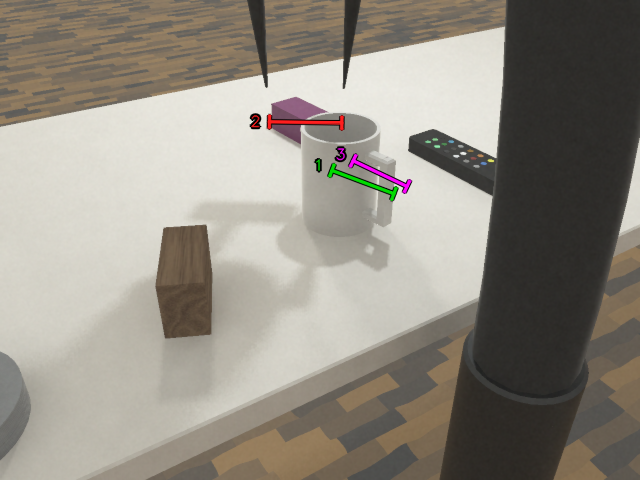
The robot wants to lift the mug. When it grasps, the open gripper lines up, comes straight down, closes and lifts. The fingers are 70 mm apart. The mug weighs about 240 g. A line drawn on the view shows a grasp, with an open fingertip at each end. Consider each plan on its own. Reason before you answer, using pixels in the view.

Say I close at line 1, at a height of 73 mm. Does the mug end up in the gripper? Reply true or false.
Open fingertips: [331, 170] and [393, 193]
Way in: a finger hits the mug at [329, 143].
Answer: false

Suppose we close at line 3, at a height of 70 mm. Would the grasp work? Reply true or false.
Open fingertips: [353, 160] and [407, 186]
Way in: clear.
The fingers overlap it by 32 mm from their tips.
Width at the pads: 31 mm
Once gripped, the pads press on it about 5° from head-on.
Weight: about 240 g
Center of mass: [343, 181], 44 mm horizontally from the middle of where it's gripped
The pads can hold that.
Answer: true
